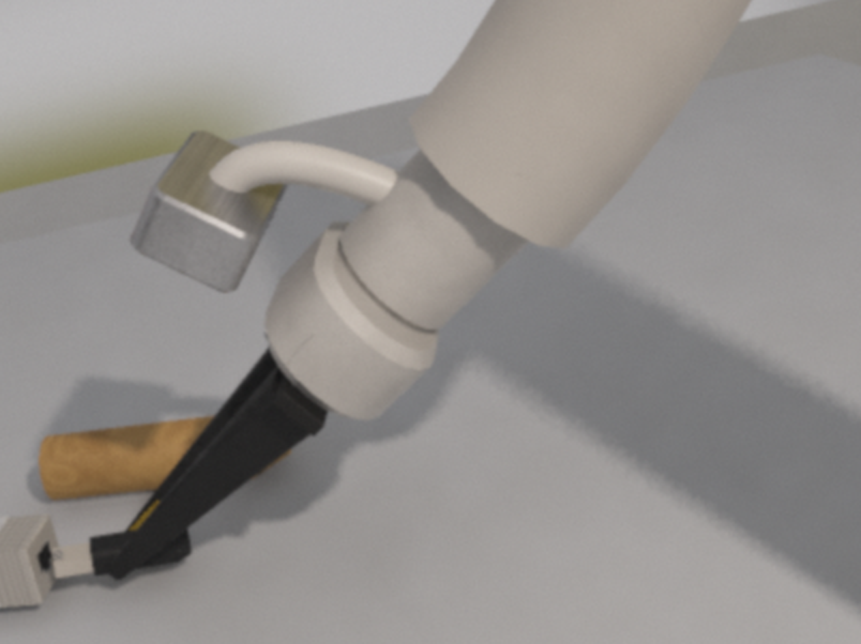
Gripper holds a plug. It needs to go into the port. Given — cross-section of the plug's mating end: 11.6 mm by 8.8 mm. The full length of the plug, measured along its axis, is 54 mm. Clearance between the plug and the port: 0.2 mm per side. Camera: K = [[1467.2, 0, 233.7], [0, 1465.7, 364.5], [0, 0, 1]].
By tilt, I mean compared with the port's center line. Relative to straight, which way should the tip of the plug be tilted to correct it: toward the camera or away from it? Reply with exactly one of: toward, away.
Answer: away
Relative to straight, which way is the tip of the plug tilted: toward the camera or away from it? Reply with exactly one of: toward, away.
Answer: toward
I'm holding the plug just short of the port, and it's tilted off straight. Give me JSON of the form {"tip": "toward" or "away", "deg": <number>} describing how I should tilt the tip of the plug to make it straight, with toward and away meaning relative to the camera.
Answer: {"tip": "away", "deg": 21}
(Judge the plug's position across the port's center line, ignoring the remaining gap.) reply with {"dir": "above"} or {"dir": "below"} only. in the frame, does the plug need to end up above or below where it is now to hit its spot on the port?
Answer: {"dir": "above"}
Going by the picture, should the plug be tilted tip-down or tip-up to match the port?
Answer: tip-up
